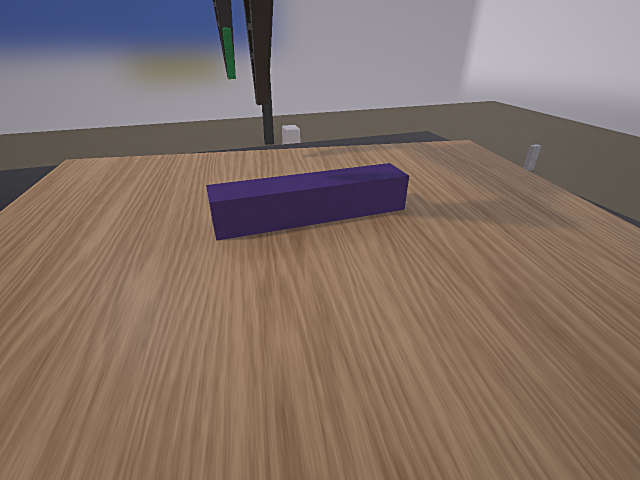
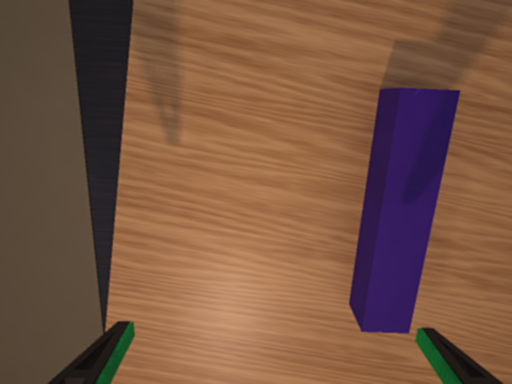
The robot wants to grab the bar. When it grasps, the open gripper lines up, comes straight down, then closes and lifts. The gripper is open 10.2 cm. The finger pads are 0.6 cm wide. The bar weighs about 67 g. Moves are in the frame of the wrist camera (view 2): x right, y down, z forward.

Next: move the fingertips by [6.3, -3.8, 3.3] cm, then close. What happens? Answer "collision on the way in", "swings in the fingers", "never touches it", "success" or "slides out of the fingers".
never touches it

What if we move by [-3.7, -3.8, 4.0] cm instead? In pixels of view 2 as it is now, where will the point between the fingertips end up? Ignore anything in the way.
[194, 216]

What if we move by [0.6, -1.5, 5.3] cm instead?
[281, 259]

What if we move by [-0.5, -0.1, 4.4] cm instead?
[259, 291]

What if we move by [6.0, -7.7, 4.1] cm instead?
[393, 137]
